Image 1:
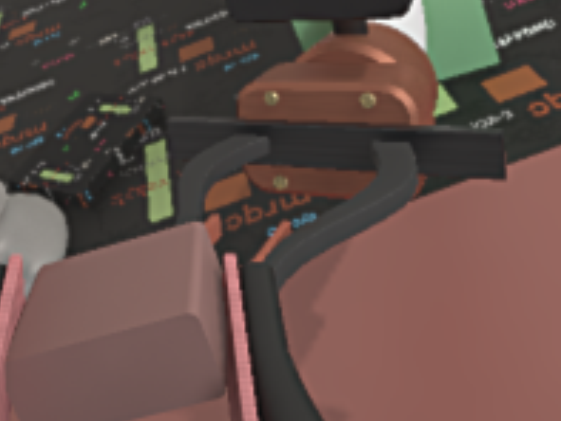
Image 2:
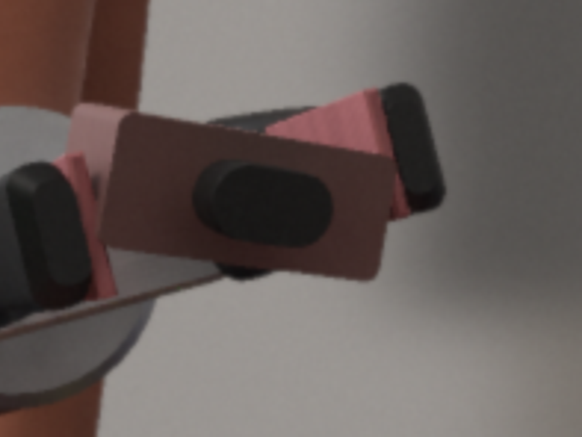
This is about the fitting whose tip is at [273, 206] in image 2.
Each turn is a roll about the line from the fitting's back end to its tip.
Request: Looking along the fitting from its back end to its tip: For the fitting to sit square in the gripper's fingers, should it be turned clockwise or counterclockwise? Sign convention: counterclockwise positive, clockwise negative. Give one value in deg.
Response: -21
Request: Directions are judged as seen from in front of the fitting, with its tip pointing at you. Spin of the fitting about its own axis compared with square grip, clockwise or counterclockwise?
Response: clockwise
